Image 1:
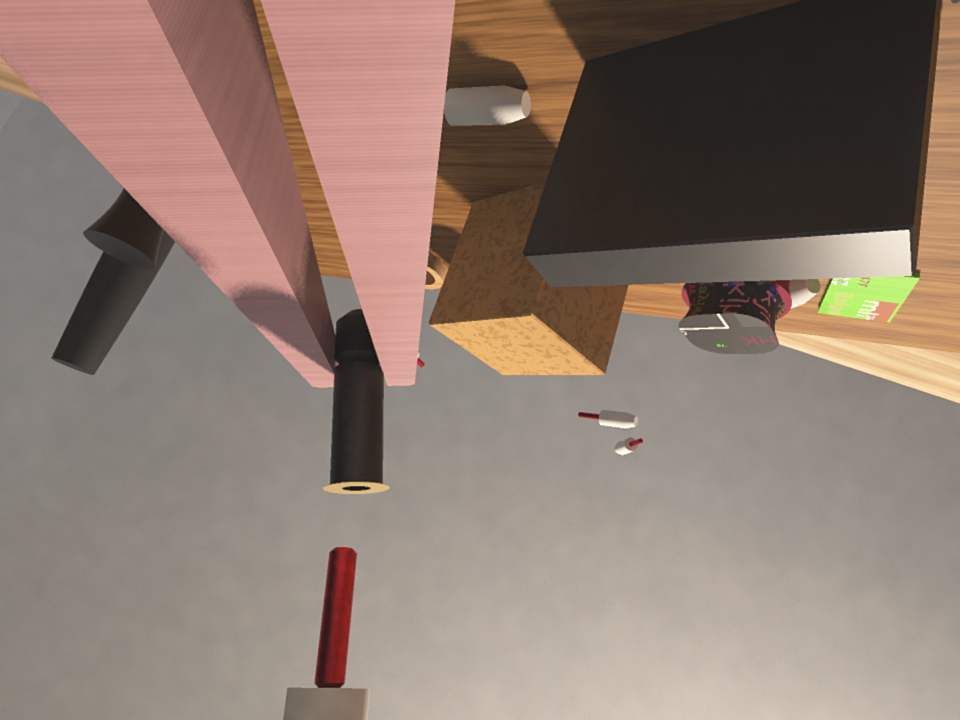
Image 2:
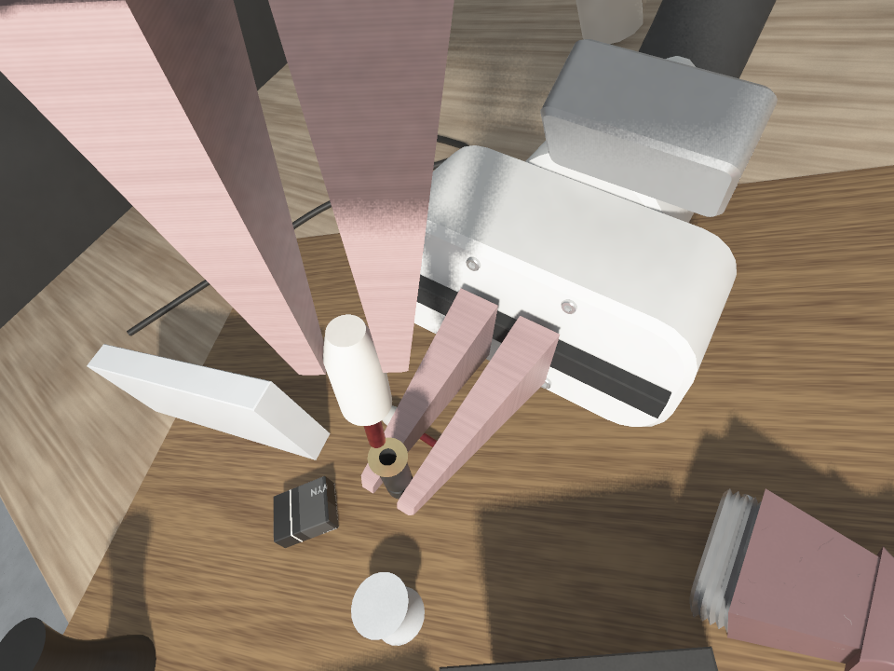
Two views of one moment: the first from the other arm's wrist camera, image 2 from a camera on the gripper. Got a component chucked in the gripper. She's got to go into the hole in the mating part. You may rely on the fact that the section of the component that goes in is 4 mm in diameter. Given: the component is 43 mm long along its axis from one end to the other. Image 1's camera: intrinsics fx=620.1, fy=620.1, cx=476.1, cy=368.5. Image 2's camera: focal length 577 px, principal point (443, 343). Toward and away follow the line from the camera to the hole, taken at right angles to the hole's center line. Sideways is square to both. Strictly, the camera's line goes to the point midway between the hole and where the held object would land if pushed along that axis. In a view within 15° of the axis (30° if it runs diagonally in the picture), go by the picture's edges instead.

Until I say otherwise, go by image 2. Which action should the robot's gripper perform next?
Swing the component's back end 4° to the left and 6° nearer to the camera, pivoting on its tip. Shift the component 0.6 mm to the right and 1.5 mm nearer to the camera. Then guide it straight in.
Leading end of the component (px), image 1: (343, 548)
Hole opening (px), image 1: (356, 488)
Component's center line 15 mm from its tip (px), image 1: (331, 663)
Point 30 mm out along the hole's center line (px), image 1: (351, 713)
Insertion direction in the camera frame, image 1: [-0.04, -0.93, 0.35]
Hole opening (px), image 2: (387, 457)
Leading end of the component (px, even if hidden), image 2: (377, 441)
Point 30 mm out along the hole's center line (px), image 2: (366, 412)
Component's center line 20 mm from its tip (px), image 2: (364, 397)
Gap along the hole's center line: 8.8 mm
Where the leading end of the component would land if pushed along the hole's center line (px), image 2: (383, 452)
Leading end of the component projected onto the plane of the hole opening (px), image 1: (345, 488)
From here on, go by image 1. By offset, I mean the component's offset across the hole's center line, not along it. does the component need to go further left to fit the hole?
no
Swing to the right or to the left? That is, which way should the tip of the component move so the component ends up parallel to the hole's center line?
Left
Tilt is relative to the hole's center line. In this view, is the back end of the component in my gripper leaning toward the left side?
Yes
